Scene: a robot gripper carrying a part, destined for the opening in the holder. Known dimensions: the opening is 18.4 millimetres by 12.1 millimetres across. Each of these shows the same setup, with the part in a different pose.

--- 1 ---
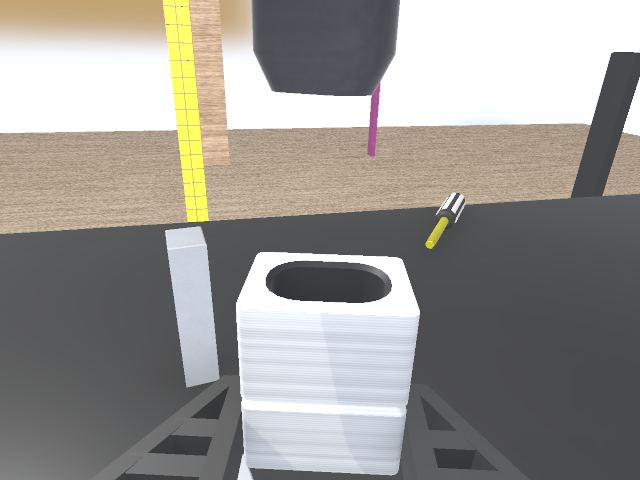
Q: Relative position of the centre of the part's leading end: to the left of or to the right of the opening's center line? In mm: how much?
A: left, 2 mm
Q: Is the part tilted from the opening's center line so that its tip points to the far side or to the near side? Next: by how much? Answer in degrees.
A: 0.0 degrees
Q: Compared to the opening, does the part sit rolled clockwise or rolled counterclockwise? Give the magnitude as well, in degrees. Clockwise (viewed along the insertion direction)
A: clockwise, 28.0 degrees
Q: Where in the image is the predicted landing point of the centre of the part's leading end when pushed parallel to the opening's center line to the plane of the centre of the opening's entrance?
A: (316, 284)

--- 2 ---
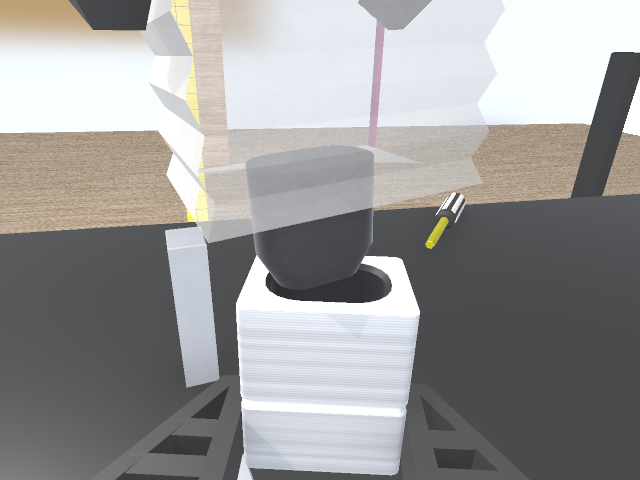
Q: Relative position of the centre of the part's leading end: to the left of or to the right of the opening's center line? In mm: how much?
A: left, 2 mm
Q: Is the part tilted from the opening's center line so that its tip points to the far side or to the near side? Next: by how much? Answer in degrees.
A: far side, 2.4 degrees
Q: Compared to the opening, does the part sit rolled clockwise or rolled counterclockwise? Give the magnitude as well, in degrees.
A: counterclockwise, 28.3 degrees
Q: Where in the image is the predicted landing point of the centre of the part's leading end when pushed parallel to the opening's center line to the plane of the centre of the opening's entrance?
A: (315, 279)

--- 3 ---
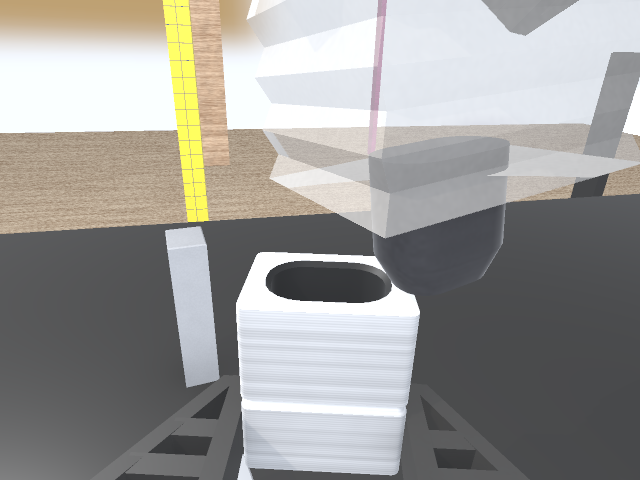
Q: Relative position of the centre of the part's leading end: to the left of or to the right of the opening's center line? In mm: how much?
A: right, 16 mm
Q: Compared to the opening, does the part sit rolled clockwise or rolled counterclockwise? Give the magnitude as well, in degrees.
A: counterclockwise, 28.2 degrees
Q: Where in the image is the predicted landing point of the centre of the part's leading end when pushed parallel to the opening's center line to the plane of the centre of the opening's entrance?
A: (433, 301)

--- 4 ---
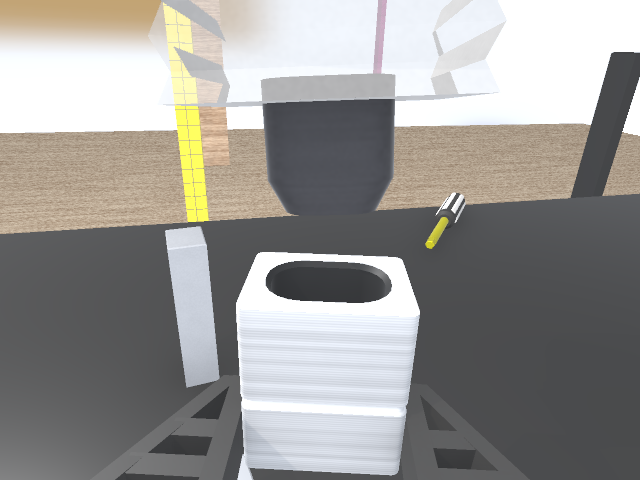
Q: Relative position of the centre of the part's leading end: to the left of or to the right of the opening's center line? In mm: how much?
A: 0 mm
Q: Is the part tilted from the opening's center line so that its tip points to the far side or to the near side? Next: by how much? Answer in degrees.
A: near side, 5.4 degrees
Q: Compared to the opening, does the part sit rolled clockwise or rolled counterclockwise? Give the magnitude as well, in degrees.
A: 0.0 degrees
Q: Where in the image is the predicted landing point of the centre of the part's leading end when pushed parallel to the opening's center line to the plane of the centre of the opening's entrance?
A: (328, 279)
